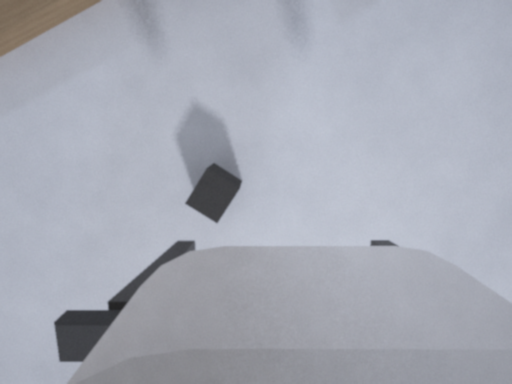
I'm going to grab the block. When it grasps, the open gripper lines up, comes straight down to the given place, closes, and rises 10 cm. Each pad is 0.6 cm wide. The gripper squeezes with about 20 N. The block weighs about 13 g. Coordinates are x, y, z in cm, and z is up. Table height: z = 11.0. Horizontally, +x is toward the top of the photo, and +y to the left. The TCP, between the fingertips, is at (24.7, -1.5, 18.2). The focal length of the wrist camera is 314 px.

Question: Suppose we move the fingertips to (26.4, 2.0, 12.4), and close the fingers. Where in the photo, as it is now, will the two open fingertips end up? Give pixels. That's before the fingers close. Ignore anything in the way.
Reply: (153, 183) and (277, 182)

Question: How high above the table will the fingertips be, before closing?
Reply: 1.4 cm

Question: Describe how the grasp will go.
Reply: It's held firmly, and lifts cleanly.
